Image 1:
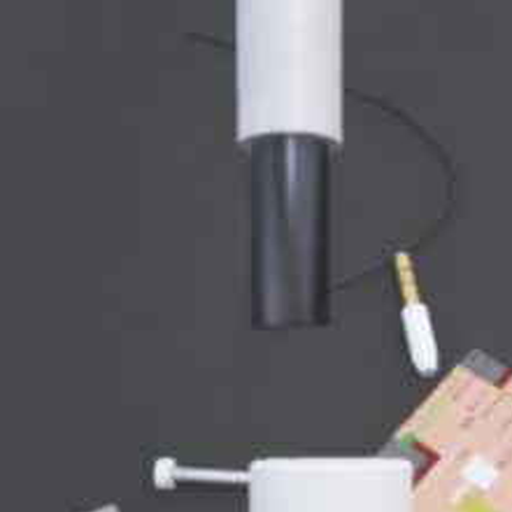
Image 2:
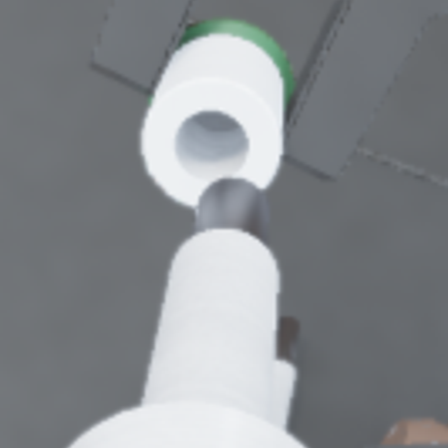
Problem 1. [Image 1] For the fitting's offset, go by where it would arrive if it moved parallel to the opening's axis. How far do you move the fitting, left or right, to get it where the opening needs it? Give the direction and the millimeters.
4.1 mm right

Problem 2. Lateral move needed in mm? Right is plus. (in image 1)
4.1 mm

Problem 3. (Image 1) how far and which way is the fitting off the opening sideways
4.1 mm left

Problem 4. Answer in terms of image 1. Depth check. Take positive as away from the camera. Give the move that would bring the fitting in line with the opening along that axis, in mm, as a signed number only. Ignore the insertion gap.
-1.1
